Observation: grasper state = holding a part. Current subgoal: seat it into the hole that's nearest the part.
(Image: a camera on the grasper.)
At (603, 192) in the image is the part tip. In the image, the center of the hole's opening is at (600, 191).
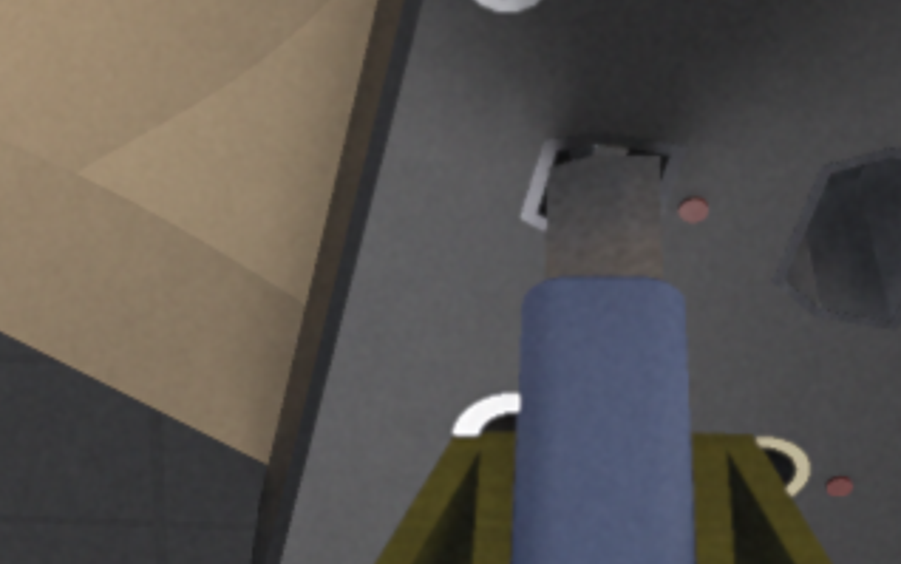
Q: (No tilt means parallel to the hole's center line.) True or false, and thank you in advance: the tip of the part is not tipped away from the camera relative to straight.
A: True
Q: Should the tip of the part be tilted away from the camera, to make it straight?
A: Yes
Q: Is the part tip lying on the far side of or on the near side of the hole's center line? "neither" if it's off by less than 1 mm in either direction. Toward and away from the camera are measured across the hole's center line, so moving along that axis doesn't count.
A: neither
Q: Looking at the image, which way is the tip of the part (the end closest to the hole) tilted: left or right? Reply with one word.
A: right
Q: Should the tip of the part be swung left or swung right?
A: It should be swung left.
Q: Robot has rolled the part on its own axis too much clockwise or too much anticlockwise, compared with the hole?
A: anticlockwise
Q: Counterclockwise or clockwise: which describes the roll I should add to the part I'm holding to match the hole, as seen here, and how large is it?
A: Clockwise, 15°.
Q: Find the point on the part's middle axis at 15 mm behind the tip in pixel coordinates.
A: (603, 383)
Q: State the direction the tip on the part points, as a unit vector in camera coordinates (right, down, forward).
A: [0.00, -0.71, 0.70]
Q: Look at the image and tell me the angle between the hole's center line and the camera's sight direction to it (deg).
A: 41
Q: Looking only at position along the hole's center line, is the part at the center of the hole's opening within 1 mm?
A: yes
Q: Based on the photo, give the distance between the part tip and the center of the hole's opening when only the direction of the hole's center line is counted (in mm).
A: 1
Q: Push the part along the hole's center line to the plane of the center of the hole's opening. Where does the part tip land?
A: (602, 184)
